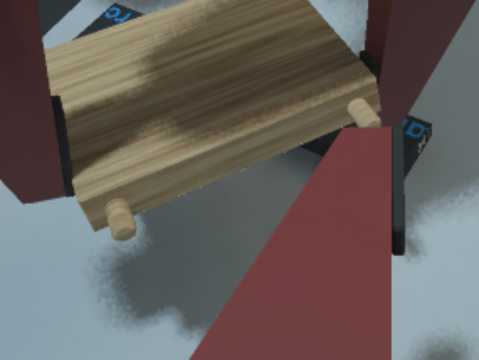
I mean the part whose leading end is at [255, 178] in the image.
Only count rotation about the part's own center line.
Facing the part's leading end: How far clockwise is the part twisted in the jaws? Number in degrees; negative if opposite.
-15
